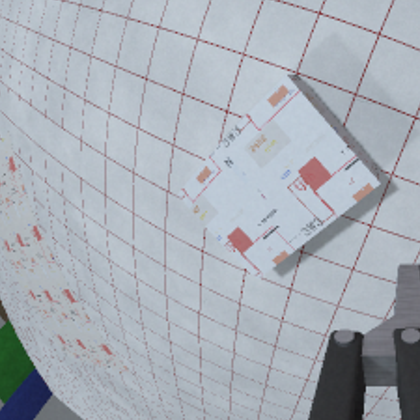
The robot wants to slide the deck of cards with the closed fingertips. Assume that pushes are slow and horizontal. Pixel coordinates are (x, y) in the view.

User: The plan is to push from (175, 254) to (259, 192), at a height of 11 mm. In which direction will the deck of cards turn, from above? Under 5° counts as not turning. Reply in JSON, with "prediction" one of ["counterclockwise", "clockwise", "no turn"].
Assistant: {"prediction": "no turn"}
